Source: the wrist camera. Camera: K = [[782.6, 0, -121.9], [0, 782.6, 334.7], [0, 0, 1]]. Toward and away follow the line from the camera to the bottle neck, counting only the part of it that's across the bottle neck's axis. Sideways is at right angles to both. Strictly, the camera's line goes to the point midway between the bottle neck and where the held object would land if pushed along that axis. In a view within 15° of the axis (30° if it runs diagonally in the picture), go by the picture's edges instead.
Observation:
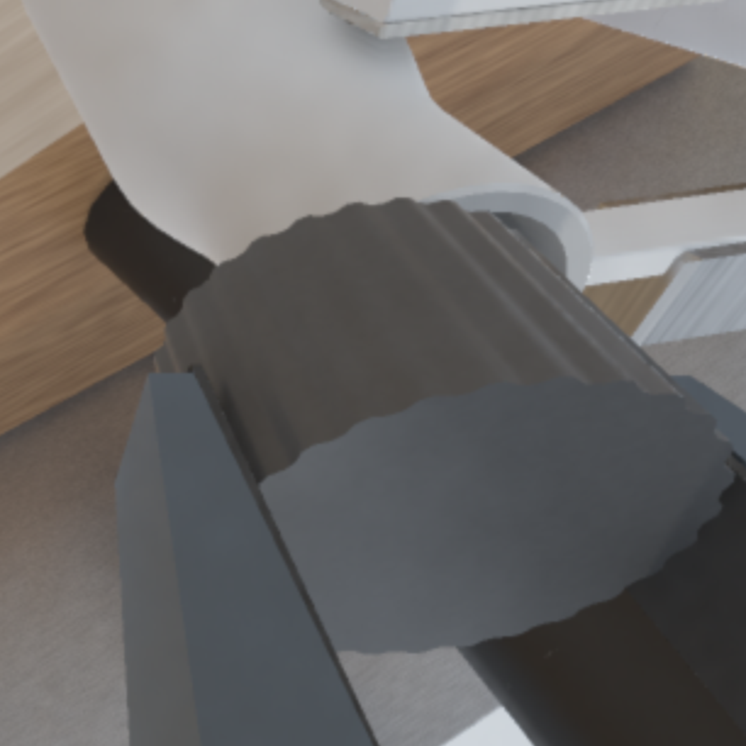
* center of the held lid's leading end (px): [336, 352]
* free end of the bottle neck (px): [434, 314]
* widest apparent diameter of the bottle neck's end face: 322 px
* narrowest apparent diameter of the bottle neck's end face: 185 px
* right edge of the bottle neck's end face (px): [584, 227]
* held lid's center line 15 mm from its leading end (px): [416, 486]
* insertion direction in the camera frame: [-0.02, -0.63, 0.78]
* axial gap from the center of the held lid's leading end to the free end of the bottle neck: 3.0 mm
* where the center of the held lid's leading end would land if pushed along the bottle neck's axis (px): [321, 331]
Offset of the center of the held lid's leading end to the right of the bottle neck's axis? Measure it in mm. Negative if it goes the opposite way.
-8.1
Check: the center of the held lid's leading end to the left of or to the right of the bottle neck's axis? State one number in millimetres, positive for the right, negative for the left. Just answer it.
-8.1
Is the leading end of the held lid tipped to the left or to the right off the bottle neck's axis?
right
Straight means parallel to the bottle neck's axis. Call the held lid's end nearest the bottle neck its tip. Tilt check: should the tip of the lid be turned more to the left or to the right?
left
